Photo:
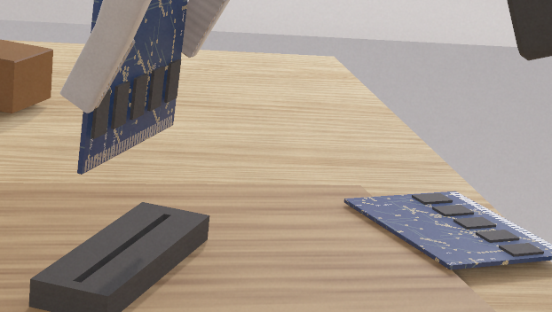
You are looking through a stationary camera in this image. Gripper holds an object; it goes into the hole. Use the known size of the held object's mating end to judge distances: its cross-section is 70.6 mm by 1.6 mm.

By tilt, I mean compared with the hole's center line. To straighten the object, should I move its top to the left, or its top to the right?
Top to the left
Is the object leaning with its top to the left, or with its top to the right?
Top to the right
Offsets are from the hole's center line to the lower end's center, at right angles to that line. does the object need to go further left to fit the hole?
no
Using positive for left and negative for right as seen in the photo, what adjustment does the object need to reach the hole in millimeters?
-1 mm
